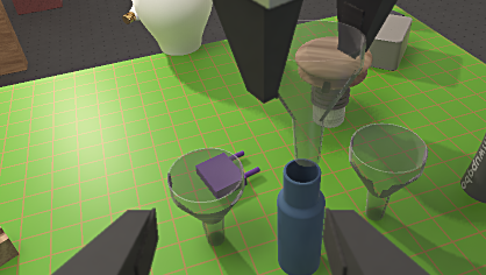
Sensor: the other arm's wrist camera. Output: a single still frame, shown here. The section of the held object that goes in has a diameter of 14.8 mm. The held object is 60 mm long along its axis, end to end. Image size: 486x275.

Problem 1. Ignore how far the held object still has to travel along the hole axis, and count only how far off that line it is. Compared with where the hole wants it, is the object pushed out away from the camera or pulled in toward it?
Pulled in
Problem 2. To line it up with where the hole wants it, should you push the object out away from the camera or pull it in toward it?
Push out
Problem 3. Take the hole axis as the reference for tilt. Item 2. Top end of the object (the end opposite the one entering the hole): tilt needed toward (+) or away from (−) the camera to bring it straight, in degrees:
6°
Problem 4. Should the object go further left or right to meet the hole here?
left
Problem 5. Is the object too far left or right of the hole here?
right
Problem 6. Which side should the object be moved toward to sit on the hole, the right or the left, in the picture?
left
